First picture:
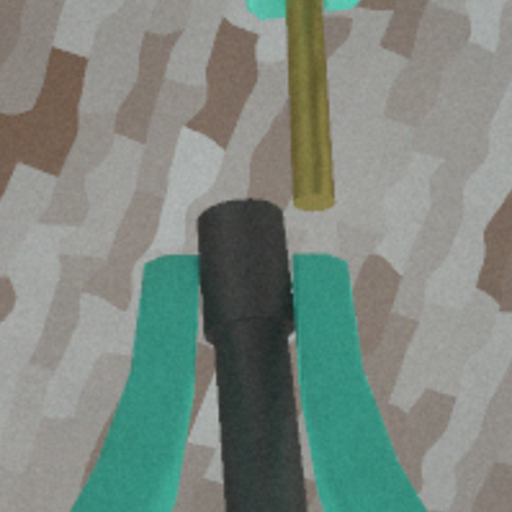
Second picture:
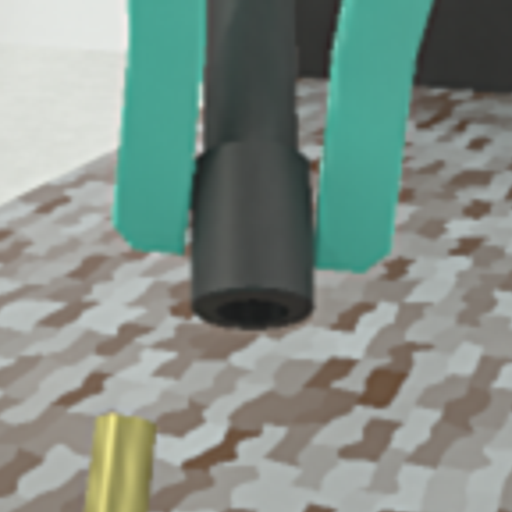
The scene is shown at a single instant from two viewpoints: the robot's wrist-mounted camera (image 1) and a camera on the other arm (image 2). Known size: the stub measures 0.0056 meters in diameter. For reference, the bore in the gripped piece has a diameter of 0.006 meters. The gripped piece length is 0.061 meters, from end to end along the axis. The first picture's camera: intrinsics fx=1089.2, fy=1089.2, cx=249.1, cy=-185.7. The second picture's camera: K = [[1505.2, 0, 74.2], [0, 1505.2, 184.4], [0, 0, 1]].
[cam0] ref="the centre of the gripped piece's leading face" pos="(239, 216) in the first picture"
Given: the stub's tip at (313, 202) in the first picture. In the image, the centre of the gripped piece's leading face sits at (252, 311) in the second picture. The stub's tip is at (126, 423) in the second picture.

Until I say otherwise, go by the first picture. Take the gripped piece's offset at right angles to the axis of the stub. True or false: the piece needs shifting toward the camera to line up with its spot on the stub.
False

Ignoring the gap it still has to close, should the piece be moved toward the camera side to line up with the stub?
No

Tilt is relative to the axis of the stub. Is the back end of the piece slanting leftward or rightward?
It slants rightward.

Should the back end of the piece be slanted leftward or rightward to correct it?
It should be slanted leftward.
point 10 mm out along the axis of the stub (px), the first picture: (317, 281)
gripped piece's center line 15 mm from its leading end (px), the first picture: (252, 352)
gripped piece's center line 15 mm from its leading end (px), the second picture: (250, 145)
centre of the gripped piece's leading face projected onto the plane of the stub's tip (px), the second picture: (245, 395)
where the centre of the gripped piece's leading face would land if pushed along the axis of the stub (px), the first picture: (239, 159)

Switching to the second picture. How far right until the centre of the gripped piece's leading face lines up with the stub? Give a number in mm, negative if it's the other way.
-9.7

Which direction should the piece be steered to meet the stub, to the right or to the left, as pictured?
It should be steered to the left.
